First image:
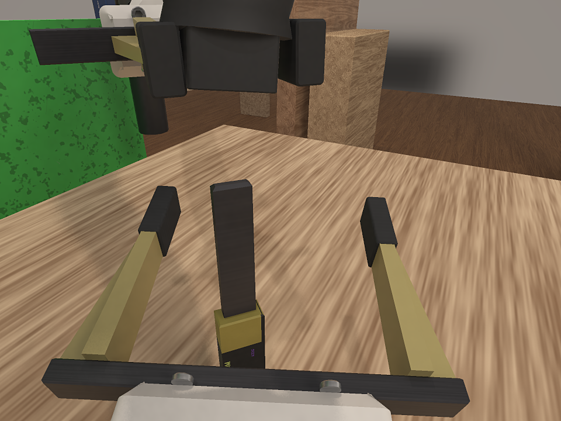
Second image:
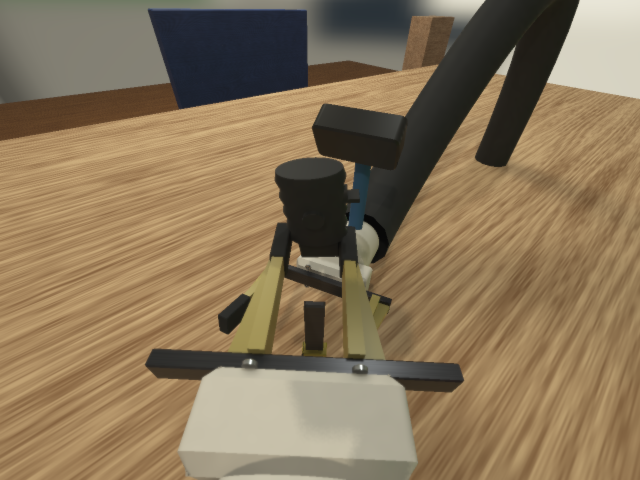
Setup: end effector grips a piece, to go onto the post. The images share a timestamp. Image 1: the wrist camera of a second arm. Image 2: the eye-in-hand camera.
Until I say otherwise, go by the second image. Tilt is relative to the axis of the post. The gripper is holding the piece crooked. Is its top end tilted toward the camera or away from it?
toward

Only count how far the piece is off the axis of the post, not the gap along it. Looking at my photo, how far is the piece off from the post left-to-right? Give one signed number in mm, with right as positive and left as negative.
+3 mm

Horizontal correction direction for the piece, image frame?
left

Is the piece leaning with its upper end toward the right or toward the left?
Its upper end is leaning toward the left.

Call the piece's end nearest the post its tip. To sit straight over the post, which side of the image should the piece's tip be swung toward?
Left

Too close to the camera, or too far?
Too far.
